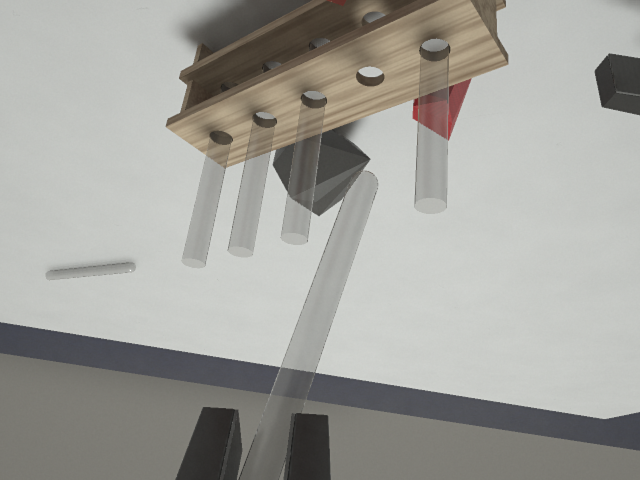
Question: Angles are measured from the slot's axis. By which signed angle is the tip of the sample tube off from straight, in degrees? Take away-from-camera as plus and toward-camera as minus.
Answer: +5°

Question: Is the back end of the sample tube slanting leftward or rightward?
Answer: It slants leftward.

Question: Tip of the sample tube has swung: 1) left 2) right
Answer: 2

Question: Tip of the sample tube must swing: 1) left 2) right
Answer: 1

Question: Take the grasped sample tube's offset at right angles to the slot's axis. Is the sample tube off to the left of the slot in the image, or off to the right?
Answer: It's off to the right.

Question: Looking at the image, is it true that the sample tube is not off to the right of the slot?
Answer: No

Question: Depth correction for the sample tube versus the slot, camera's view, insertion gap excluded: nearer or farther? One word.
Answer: farther

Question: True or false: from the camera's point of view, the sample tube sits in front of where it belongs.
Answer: True

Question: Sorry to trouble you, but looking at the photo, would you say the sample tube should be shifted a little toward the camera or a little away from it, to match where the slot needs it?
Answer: away
